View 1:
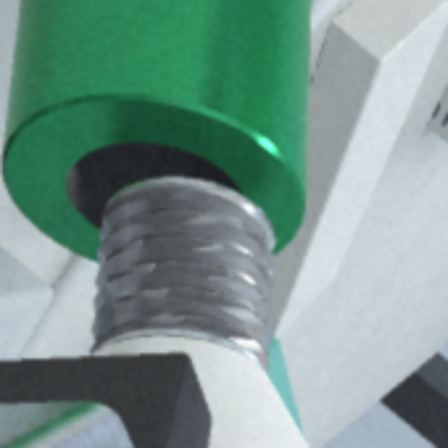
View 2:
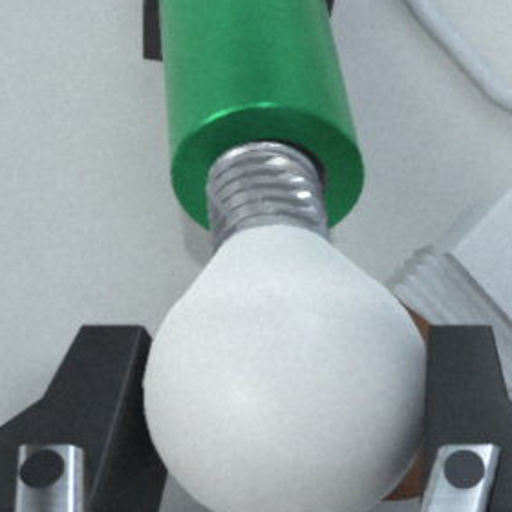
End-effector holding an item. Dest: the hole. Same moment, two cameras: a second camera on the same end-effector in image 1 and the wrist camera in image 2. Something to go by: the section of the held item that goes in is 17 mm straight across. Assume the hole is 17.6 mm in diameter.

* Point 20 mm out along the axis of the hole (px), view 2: [286, 279]
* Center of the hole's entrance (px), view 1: [157, 199]
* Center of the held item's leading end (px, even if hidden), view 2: [263, 183]
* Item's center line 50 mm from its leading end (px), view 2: [306, 473]
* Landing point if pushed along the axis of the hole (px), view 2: [261, 165]
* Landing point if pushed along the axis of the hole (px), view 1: [191, 193]

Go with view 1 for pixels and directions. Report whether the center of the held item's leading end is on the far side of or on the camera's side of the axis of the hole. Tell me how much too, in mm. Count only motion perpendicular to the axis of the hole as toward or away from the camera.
Camera's side, 1.8 mm

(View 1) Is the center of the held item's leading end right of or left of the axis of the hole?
Right

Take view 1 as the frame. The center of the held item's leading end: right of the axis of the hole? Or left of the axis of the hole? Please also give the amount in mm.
Right, 3.3 mm
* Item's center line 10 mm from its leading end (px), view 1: [184, 316]
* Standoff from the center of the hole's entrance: 3.8 mm
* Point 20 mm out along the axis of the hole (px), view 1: [144, 379]
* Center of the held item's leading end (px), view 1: [189, 226]
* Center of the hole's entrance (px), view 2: [271, 182]
